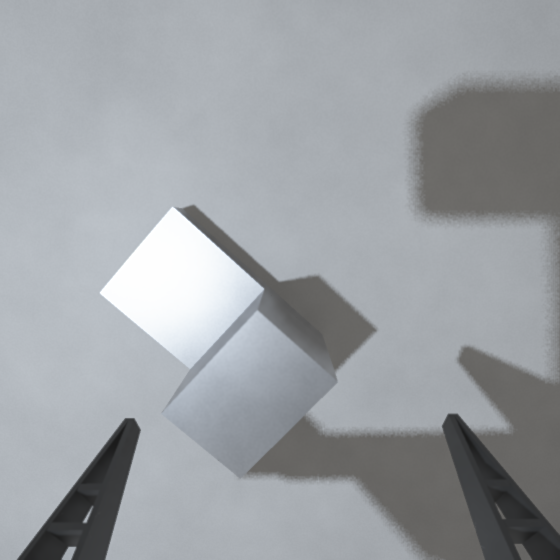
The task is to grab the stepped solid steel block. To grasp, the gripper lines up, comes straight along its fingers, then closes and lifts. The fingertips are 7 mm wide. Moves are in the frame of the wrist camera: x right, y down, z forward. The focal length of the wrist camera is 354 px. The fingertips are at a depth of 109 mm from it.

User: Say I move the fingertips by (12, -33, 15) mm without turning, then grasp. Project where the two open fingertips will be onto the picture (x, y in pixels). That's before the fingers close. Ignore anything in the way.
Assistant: (187, 314) and (457, 309)

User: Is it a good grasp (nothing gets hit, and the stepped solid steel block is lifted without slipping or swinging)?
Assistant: No.

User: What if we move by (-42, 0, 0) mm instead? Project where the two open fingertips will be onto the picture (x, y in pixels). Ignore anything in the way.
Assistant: (3, 424) and (307, 419)

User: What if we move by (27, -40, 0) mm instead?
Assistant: (223, 297) and (532, 290)

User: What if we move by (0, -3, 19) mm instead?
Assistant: (158, 394) and (419, 390)

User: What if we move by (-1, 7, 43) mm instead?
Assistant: (174, 400) and (395, 396)

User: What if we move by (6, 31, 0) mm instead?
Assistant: (158, 522) and (464, 520)
